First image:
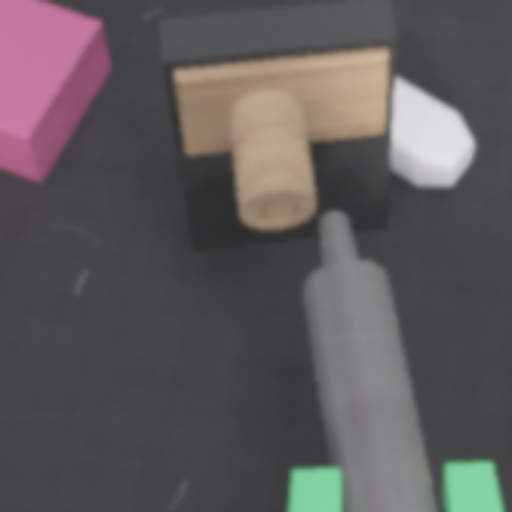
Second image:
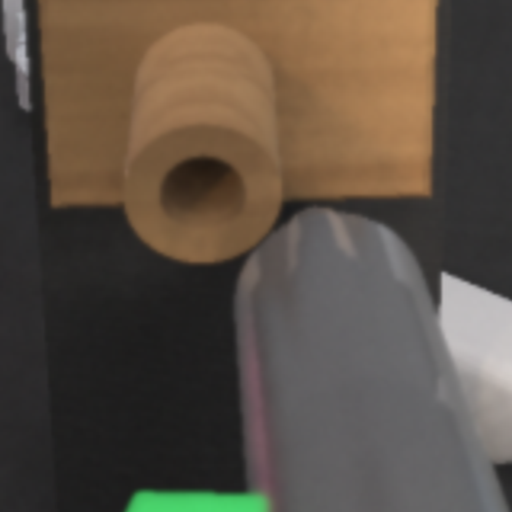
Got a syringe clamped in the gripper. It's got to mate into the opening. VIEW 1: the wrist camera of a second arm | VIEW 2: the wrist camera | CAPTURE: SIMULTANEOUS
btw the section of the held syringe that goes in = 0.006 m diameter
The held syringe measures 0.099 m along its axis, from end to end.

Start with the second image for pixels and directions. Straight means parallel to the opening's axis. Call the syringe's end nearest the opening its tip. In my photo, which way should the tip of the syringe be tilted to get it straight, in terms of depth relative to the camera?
Toward the camera
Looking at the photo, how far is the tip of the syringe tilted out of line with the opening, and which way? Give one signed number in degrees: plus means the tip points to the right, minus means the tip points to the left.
-1.6°
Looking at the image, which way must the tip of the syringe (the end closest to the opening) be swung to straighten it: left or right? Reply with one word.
right
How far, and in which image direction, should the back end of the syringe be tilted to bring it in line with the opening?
1.6° to the left
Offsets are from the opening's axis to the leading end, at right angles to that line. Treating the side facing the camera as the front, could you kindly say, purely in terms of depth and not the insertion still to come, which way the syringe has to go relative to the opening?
Toward the front
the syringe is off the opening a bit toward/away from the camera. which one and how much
away, 3.5 mm
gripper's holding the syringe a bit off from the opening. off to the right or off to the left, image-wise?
to the right
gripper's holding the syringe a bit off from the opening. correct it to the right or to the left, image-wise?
to the left
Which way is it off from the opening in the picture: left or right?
Right
